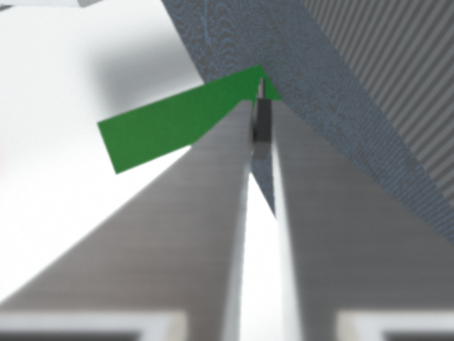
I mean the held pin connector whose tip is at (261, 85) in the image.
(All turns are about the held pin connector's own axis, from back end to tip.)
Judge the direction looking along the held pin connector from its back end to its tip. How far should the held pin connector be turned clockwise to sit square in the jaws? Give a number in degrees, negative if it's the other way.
-10
